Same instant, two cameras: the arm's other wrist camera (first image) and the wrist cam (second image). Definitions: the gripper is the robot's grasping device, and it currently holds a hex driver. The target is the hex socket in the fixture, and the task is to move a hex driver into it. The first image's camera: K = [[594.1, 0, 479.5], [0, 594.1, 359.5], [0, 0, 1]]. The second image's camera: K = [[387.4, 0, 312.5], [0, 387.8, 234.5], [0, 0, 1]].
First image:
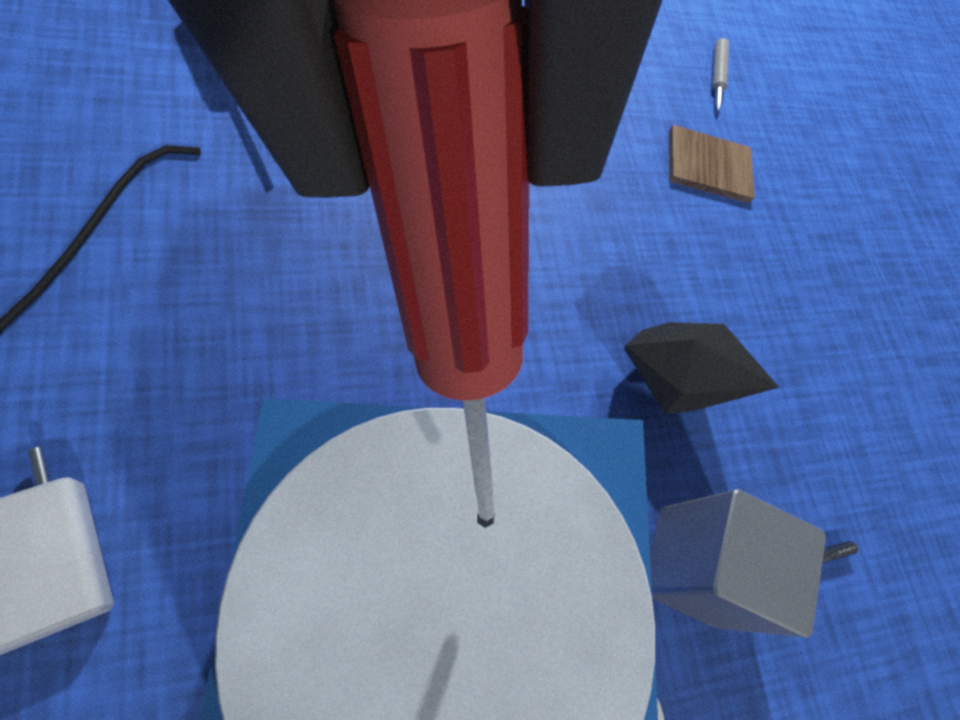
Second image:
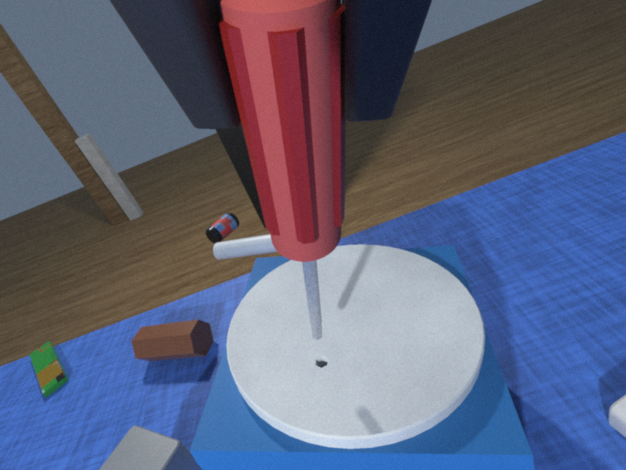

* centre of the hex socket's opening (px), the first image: (485, 518)
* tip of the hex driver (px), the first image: (486, 513)
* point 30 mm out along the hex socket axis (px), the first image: (491, 498)
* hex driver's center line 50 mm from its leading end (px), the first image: (469, 363)
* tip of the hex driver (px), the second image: (317, 335)
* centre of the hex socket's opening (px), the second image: (321, 361)
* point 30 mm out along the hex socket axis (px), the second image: (308, 295)
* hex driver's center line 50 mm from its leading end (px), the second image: (306, 237)
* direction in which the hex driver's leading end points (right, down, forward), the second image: [0.06, 0.63, 0.77]
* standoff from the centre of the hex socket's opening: 12.4 mm
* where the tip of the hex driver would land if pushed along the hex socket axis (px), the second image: (322, 360)
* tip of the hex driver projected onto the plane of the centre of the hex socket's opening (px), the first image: (484, 520)
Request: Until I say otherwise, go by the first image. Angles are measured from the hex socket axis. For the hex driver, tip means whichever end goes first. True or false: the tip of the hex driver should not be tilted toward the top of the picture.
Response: False
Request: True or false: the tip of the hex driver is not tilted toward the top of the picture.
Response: True
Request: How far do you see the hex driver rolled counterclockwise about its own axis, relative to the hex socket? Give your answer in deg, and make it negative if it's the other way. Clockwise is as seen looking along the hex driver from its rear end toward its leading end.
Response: 3.4
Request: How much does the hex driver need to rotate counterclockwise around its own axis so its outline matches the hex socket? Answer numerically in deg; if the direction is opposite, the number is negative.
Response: -3.4
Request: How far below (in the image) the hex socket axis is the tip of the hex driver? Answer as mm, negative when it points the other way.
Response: 0.4
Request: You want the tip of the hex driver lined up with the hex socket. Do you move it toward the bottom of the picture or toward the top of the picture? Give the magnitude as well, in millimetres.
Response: up, 0.4 mm
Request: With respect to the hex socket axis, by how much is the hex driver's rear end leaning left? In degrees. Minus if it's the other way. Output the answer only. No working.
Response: 5.0
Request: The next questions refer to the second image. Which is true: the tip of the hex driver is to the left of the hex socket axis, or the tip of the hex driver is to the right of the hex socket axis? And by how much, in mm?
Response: right, 0.3 mm
